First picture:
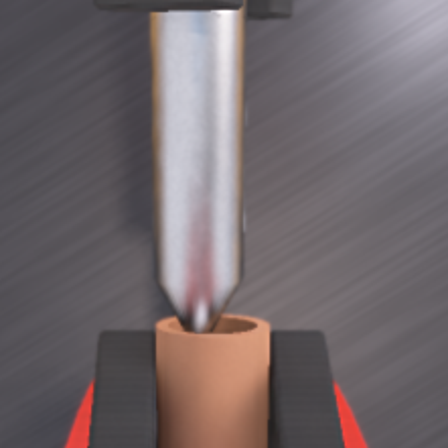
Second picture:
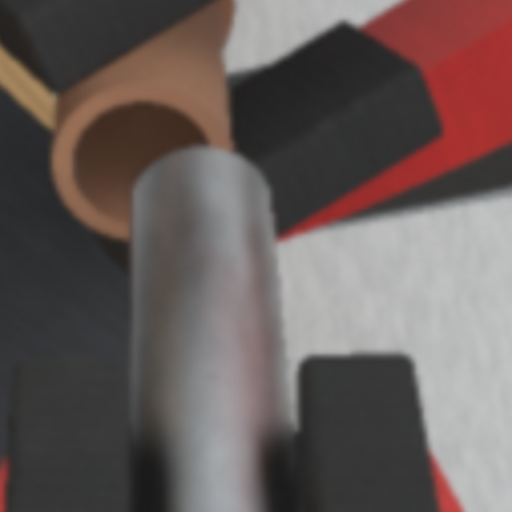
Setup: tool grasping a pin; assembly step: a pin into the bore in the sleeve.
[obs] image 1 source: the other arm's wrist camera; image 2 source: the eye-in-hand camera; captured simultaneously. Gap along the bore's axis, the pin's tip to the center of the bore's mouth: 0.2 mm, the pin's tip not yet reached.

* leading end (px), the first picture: x=198, y=330
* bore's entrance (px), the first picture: x=212, y=325
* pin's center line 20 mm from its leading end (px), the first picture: x=198, y=184
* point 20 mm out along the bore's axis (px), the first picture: x=213, y=183
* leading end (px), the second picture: x=198, y=166
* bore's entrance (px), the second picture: x=142, y=164
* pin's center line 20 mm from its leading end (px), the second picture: x=204, y=287
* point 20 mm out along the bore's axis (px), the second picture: x=144, y=284
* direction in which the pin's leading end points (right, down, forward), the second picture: [0.00, -0.61, 0.79]
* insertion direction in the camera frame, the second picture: [0.00, -0.61, 0.79]
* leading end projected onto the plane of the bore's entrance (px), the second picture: x=198, y=165
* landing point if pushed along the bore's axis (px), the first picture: x=198, y=331
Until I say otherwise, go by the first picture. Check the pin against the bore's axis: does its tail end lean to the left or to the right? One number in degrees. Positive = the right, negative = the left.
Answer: -0.2
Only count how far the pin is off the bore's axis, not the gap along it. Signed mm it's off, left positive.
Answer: 2.0 mm
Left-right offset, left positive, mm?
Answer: 2.0 mm
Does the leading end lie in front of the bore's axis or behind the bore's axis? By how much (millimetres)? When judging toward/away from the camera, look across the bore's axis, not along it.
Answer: 4.7 mm in front
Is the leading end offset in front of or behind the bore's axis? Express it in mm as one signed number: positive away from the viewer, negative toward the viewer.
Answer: -4.7
